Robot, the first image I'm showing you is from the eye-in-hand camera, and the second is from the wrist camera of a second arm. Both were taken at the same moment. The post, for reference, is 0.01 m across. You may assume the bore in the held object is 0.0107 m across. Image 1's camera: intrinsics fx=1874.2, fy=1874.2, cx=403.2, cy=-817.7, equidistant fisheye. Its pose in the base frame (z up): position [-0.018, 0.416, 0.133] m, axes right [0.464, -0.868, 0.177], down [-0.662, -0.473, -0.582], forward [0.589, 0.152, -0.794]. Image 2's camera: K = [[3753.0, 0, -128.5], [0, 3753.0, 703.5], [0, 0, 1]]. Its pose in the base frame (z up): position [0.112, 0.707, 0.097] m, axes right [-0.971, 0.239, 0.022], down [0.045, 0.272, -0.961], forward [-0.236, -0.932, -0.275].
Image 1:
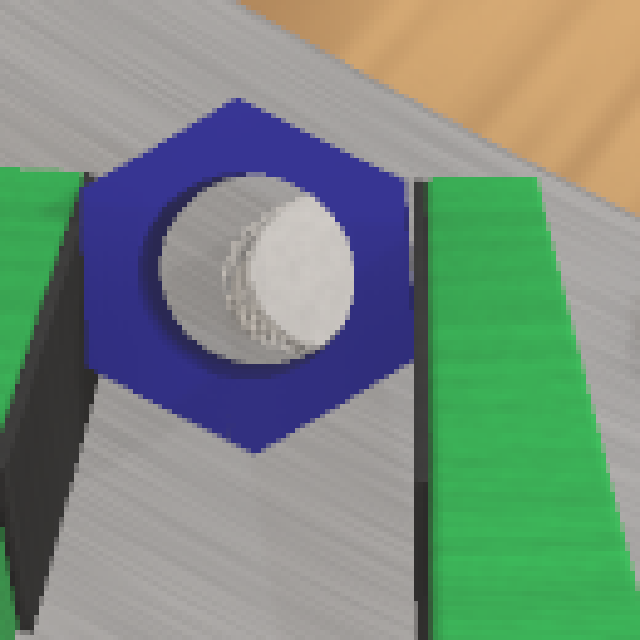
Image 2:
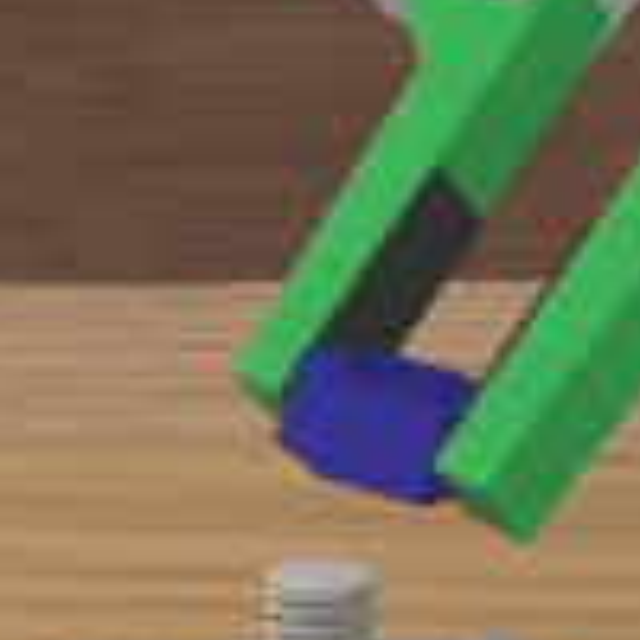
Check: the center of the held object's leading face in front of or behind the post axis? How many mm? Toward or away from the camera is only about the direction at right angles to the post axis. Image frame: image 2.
In front, 2.9 mm
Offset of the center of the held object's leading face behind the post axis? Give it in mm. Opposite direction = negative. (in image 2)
-2.9
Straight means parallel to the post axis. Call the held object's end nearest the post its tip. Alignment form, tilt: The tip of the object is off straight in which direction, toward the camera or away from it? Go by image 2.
The tip is off straight by 3° away from the camera.
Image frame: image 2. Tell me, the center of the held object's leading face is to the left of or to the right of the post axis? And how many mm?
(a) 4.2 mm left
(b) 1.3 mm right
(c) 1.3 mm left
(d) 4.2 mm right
d
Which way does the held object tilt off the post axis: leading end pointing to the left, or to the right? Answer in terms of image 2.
Left
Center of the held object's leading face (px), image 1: [260, 270]
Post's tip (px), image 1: [328, 271]
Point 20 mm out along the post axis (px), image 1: [386, 252]
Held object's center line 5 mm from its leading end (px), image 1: [251, 273]
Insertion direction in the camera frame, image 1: [-0.18, 0.58, 0.79]
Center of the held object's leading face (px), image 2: [377, 470]
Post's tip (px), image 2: [322, 571]
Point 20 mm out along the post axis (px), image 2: [335, 347]
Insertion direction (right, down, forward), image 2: [-0.02, 0.96, 0.27]
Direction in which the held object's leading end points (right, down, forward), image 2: [-0.22, 0.91, 0.34]
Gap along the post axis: 9.9 mm
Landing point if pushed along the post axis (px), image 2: [370, 582]
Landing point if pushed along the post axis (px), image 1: [241, 277]
